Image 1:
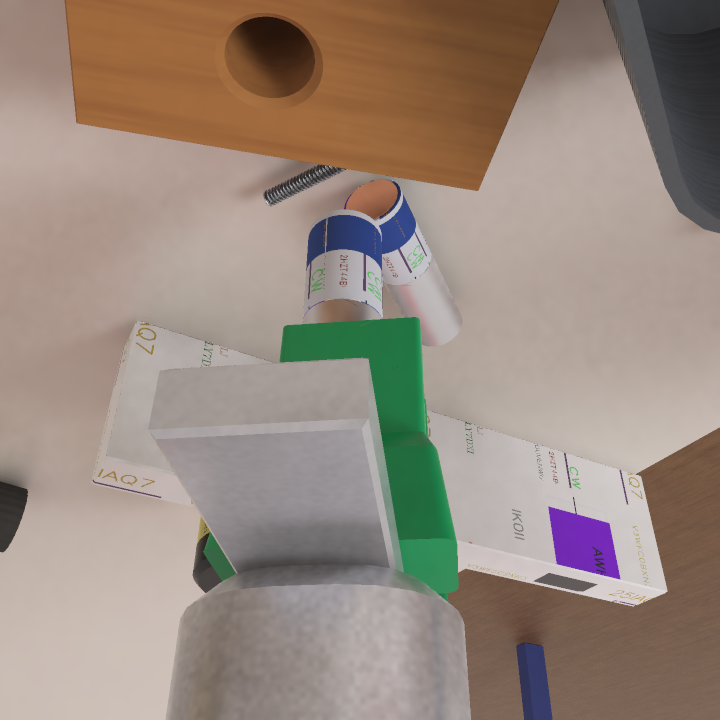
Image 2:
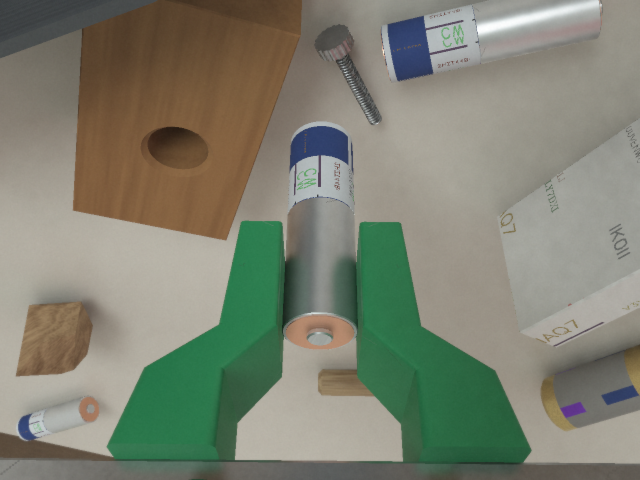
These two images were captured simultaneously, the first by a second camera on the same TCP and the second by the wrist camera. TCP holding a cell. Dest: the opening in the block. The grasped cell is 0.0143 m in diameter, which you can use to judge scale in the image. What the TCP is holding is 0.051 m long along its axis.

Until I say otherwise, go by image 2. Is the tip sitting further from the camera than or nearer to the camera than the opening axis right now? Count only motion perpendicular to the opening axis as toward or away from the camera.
nearer
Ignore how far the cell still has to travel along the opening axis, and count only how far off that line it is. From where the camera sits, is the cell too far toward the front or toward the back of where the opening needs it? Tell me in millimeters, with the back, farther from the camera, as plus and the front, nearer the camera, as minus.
-13.5 mm
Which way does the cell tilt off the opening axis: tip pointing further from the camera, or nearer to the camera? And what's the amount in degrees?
0.0 degrees
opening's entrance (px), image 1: [269, 64]
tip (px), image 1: [345, 235]
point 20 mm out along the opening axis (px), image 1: [258, 141]
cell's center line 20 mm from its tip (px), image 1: [343, 314]
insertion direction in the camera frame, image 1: [0.01, -0.80, 0.60]
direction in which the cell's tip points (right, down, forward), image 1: [0.01, -0.80, 0.60]
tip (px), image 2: [321, 142]
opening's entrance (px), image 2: [177, 152]
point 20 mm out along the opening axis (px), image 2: [165, 216]
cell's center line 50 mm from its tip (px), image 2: [319, 333]
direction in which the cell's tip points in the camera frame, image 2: [0.01, -0.80, 0.60]
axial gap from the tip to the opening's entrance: 4.4 mm
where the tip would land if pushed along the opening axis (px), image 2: [321, 129]
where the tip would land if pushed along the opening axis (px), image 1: [345, 219]
